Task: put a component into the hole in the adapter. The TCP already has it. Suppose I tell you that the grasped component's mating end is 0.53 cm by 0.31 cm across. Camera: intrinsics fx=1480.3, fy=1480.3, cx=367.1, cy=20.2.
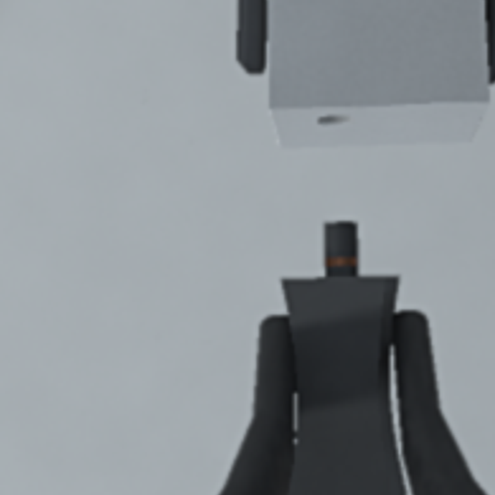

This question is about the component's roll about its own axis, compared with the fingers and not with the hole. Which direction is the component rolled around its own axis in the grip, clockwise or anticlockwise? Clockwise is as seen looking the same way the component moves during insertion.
anticlockwise
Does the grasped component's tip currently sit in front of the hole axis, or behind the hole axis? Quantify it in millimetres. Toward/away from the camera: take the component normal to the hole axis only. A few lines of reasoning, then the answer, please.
Tip at (340, 222), hole at (336, 120)
Gap along the axis ≈ 13.8 mm
Pushed straight in, it lands at (336, 86)
Its miss has a component of 34.3 px toward the viewer
Scale that way ≈ 1.77 px/mm
Offset = 34.3 / 1.77 = 19.4 mm
Final answer: 19.4 mm in front
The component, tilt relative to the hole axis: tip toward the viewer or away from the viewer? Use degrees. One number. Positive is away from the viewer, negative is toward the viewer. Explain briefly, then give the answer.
If it were straight, the component would be seen about 84° from end-on
It's seen about 87° from end-on
Its rear end leans 87 - 84 = 3° away from the viewer, so its tip points toward the viewer
Final answer: -3
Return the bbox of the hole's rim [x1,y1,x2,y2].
[319, 115, 352, 125]
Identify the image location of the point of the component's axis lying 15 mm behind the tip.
(344, 377)
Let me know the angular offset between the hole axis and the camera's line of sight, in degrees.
80
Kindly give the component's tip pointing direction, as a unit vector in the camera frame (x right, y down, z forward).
[-0.03, -0.98, 0.18]
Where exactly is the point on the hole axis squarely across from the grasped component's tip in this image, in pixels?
(339, 242)
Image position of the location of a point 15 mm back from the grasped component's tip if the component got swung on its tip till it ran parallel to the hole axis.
(345, 378)
